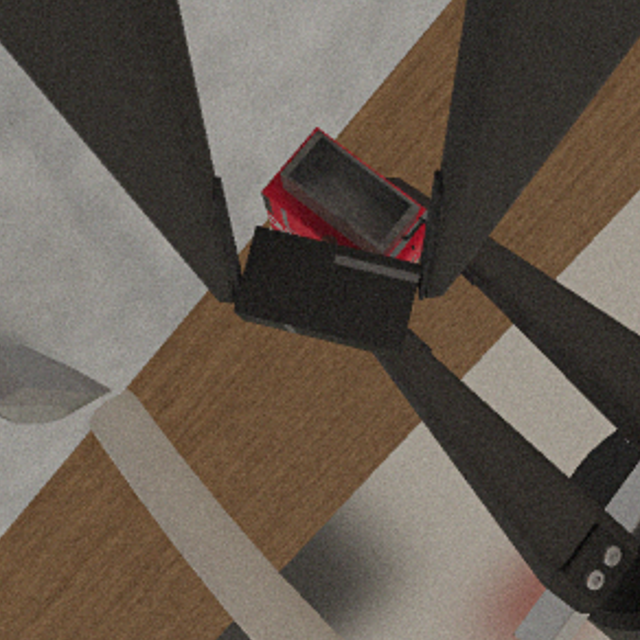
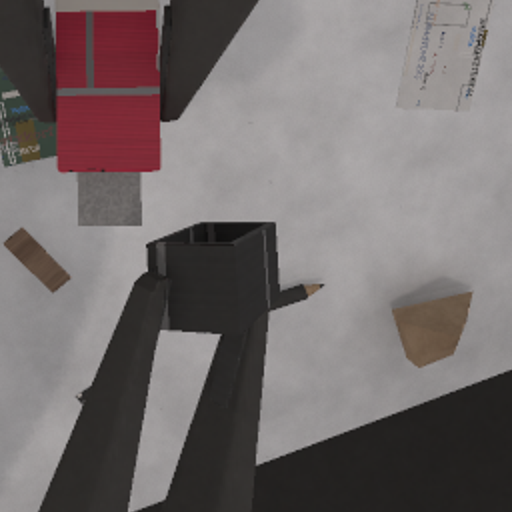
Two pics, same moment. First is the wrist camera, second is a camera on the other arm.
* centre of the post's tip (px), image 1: (349, 190)
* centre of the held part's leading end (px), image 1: (329, 299)
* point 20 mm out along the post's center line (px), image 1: (351, 159)
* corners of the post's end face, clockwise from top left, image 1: (317, 129), (420, 207), (382, 252), (280, 173)
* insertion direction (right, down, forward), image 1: [0.03, 0.19, 0.98]
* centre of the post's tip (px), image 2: (109, 217)
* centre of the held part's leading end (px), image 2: (215, 231)
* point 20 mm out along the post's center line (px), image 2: (110, 305)
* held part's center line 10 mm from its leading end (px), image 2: (218, 279)
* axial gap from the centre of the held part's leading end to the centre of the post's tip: 1.8 mm
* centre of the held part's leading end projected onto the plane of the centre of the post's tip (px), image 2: (215, 223)
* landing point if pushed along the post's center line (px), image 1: (329, 300)
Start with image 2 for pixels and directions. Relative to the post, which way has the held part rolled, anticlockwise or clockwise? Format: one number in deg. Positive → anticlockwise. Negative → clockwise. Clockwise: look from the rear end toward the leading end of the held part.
25
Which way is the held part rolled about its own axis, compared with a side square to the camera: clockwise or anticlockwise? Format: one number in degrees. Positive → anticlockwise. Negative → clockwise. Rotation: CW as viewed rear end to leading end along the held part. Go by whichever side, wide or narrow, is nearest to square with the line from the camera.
18
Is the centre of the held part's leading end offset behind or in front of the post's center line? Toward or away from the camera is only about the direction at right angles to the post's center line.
in front
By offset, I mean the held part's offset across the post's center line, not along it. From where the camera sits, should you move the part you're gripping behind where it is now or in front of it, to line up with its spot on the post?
Behind
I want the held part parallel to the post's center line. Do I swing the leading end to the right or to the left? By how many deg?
2 deg right
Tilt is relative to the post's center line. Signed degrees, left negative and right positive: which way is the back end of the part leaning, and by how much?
+2°
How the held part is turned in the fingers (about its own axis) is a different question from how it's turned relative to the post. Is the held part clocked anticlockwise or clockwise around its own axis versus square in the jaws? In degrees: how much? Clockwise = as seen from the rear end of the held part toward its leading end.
15 deg clockwise
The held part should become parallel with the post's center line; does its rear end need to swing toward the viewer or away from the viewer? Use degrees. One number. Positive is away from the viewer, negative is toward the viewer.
1
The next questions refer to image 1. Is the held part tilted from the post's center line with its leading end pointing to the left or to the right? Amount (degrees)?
1 deg right
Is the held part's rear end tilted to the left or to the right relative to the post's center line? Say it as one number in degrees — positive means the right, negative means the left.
-1
